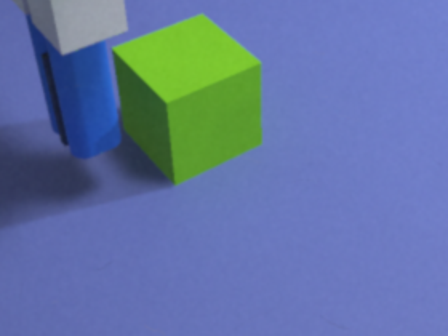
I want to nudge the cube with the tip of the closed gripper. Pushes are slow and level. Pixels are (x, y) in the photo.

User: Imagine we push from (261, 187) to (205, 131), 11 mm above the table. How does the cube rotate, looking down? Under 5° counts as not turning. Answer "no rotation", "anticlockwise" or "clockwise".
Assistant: no rotation
